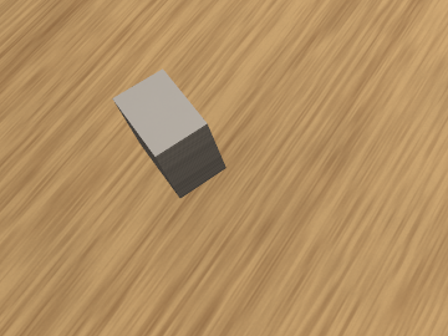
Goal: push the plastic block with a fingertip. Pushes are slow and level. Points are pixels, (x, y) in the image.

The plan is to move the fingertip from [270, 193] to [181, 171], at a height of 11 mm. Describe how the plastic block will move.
It slides, and turns clockwise by about 15° (seen from above).
